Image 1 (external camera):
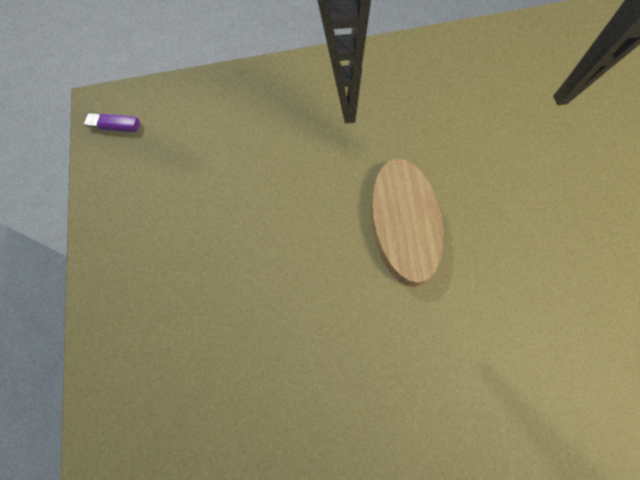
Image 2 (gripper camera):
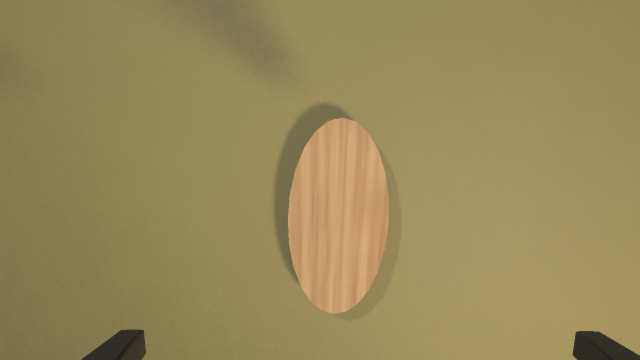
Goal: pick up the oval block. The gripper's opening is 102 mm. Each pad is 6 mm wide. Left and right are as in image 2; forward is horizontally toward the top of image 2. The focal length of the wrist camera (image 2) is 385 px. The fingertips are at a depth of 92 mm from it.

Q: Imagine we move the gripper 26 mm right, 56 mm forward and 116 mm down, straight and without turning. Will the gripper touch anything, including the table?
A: No
